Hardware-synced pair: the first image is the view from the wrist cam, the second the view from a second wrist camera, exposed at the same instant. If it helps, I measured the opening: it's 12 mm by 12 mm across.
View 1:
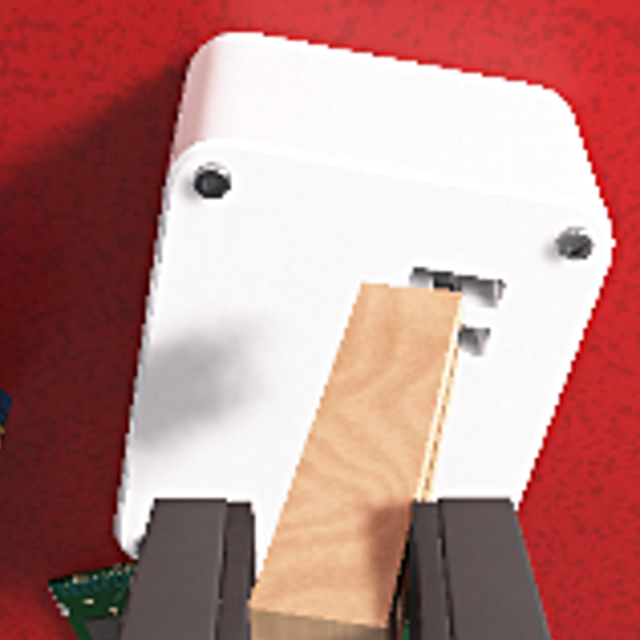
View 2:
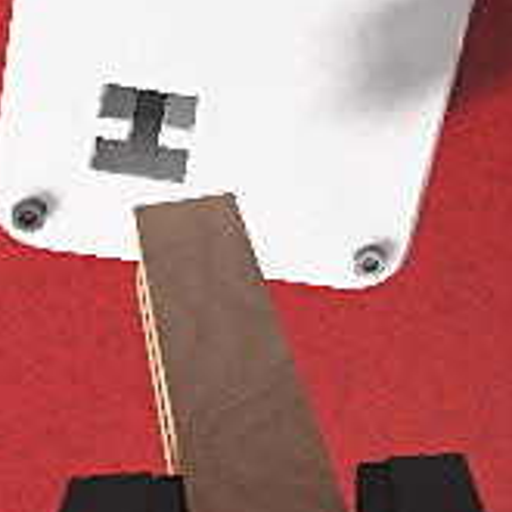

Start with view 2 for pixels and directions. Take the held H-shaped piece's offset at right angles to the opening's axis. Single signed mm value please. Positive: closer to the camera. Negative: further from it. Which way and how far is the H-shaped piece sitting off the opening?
-6
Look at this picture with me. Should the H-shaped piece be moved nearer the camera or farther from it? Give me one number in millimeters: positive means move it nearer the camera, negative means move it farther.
+6 mm
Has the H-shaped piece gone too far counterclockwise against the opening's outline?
Yes
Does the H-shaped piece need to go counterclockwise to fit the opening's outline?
No
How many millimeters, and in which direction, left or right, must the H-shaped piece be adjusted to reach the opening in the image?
7 mm, left
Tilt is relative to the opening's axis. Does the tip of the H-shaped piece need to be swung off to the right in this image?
Yes.
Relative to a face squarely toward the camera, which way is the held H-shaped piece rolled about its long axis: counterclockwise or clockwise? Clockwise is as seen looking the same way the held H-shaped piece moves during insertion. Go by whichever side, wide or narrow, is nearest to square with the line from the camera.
clockwise
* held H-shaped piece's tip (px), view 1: x=410, y=329
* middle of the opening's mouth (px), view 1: x=447, y=313
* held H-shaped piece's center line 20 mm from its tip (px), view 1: x=381, y=432
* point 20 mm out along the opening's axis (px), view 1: x=460, y=411
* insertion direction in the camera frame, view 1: [0.00, -0.58, 0.82]
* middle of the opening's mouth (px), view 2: x=145, y=133
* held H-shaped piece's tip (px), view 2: x=185, y=242
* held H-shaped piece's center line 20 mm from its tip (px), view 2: x=214, y=354
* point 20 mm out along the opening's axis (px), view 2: x=127, y=215
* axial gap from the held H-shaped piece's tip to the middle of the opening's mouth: 14 mm
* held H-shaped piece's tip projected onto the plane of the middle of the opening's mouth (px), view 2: x=192, y=183
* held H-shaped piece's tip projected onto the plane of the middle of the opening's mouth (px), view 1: x=404, y=265
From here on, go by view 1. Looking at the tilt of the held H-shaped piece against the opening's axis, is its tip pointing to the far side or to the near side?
far side
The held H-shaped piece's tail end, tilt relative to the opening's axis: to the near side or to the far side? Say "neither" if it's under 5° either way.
neither
